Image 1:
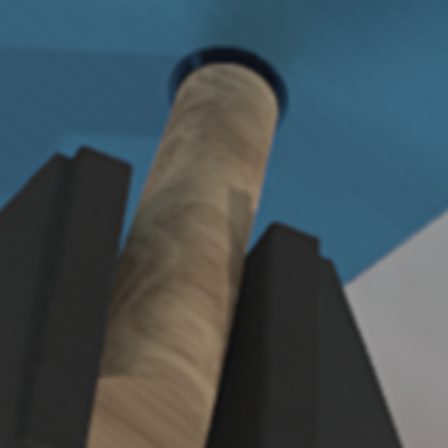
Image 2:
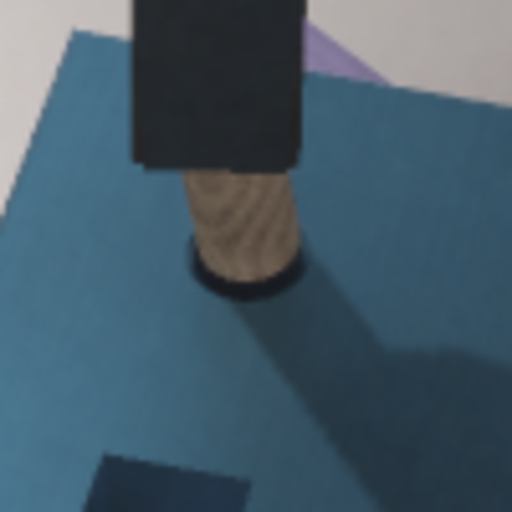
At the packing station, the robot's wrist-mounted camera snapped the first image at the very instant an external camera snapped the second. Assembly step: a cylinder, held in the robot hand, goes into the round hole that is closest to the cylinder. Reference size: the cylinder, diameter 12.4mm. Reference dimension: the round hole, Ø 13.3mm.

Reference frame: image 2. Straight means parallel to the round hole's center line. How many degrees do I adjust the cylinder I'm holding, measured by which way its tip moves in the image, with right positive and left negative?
-5°
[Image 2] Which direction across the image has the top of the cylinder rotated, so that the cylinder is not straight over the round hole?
Left
